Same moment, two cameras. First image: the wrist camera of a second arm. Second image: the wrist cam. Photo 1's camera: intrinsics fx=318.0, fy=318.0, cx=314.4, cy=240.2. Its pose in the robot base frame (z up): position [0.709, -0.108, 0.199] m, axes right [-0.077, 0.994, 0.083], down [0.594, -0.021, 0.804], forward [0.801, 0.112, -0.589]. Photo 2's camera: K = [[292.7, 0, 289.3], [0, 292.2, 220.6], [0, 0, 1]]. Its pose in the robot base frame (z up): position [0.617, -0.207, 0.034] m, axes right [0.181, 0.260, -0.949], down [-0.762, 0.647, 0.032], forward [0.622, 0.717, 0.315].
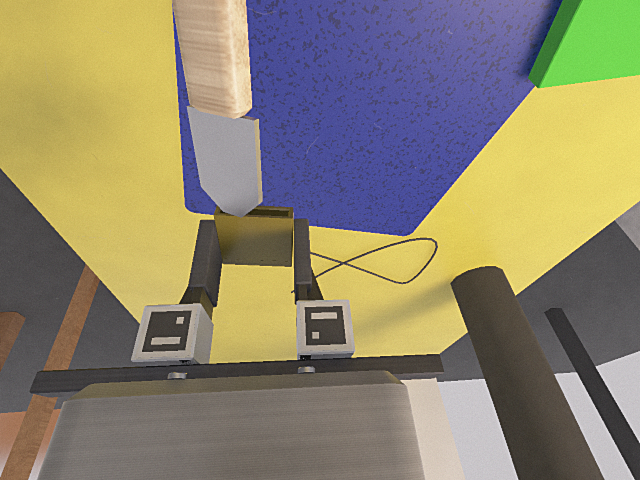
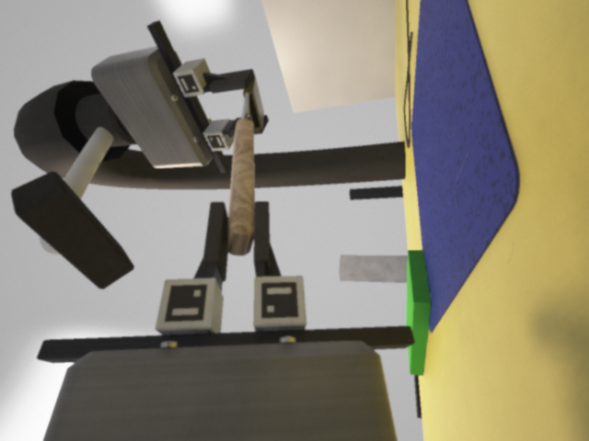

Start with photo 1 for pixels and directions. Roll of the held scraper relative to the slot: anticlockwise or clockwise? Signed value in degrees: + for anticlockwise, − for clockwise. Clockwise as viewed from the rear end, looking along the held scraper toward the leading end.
-25.1
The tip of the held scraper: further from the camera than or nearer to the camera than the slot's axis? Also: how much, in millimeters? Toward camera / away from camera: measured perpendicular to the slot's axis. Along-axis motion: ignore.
2.7 mm nearer
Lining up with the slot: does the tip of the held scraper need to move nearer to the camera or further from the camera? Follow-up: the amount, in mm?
2.7 mm further
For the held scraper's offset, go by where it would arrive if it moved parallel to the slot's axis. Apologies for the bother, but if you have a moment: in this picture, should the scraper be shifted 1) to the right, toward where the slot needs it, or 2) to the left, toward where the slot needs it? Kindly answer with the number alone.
1
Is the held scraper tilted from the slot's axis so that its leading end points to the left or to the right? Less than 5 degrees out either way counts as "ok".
ok
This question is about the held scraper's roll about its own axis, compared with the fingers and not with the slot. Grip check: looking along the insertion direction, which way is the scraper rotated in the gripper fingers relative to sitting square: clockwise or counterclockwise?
Clockwise
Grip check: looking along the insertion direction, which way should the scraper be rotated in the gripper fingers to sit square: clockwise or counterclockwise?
Counterclockwise
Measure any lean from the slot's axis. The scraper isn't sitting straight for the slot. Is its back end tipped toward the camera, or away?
Away
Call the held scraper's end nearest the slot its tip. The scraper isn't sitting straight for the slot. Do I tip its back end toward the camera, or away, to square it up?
Toward
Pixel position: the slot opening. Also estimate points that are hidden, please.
(254, 211)
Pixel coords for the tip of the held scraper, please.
(233, 213)
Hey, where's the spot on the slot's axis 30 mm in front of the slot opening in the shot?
(247, 131)
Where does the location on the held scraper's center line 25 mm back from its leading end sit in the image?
(225, 144)
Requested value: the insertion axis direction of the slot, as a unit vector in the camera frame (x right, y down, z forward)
[-0.06, 0.75, 0.66]
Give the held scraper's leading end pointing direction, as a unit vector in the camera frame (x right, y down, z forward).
[-0.06, 0.79, 0.60]
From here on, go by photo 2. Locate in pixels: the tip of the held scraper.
(244, 104)
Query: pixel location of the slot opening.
(253, 111)
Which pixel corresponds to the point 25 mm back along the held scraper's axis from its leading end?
(243, 123)
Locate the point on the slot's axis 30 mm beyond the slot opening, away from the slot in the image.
(250, 135)
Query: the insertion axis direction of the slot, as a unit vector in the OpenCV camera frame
[-0.02, -0.74, 0.67]
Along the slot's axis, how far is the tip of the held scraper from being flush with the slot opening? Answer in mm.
1.5 mm
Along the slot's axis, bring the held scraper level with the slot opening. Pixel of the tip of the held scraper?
(244, 103)
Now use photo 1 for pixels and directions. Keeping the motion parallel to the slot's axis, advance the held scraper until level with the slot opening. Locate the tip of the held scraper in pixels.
(233, 217)
